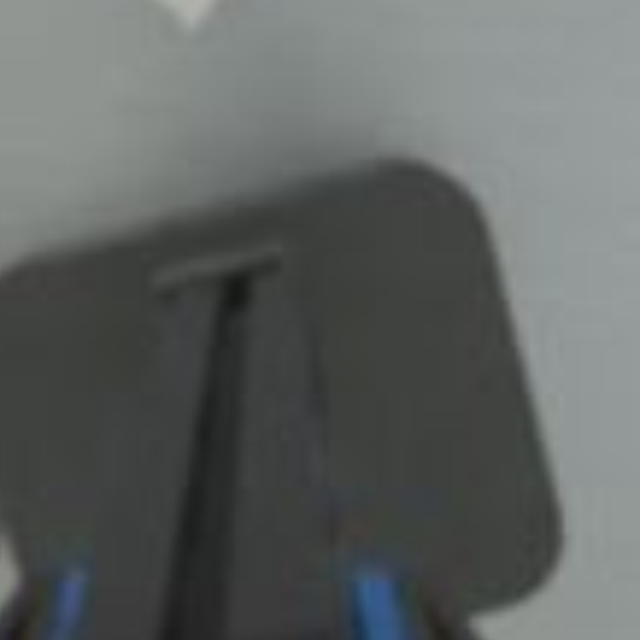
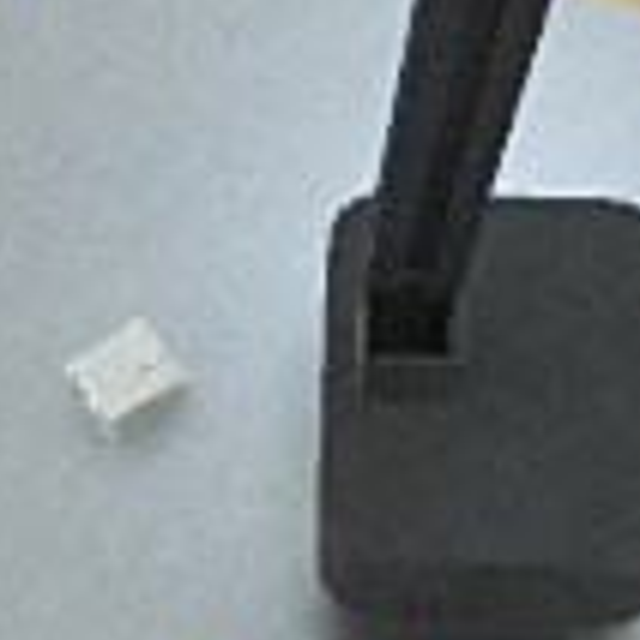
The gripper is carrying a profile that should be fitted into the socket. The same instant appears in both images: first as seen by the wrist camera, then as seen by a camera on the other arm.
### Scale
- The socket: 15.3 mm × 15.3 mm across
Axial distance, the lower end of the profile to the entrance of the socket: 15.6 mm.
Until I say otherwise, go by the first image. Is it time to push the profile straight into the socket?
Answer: No. Tilt the profile's rear end 3° up in the image, pivoting on its tip. Roll it 4° counterclockwise, as seen from its rear end. Move the profile 2 mm left and 2 mm down in the image. Then push it straight in.
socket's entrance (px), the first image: (235, 333)
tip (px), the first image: (249, 339)
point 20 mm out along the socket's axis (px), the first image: (230, 360)
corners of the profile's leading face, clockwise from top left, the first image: (174, 290), (299, 266), (324, 388), (200, 412)
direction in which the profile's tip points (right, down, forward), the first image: [0.05, -0.19, 0.98]
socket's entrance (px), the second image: (413, 316)
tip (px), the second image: (414, 253)
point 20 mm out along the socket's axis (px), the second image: (423, 251)
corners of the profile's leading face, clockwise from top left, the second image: (371, 209), (463, 220), (458, 299), (363, 287)
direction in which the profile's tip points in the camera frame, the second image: [-0.05, 0.45, 0.89]
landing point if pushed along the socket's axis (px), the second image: (406, 304)
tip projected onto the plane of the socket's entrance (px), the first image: (251, 320)
